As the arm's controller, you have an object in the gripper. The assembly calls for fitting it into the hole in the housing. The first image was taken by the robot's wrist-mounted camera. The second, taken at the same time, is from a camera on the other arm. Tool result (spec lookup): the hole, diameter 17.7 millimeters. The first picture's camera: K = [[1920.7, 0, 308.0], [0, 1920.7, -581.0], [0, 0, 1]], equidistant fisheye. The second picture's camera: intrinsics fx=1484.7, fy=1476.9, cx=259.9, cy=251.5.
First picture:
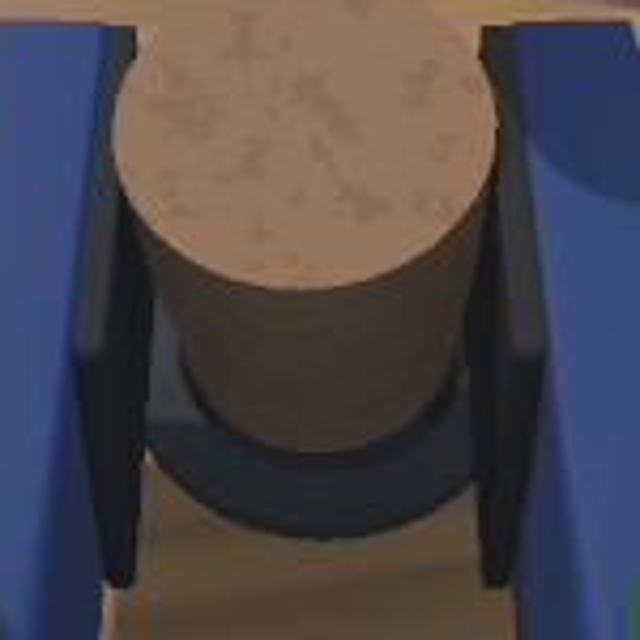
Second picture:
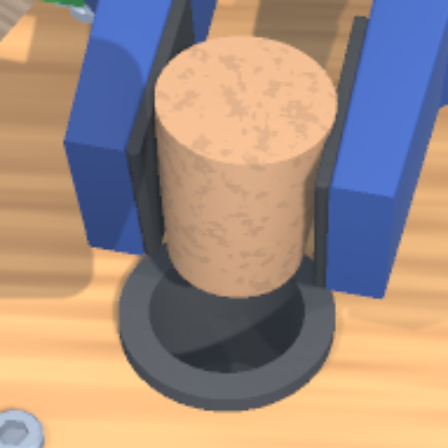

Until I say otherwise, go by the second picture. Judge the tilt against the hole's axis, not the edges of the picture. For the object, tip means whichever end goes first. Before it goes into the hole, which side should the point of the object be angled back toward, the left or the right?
It should be angled back toward the right.
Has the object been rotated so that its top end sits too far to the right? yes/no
yes
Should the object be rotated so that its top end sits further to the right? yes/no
no
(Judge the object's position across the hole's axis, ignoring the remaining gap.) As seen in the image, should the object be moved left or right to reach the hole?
Left
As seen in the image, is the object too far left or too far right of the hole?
Too far right
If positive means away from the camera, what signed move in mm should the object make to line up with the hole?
-3.1 mm
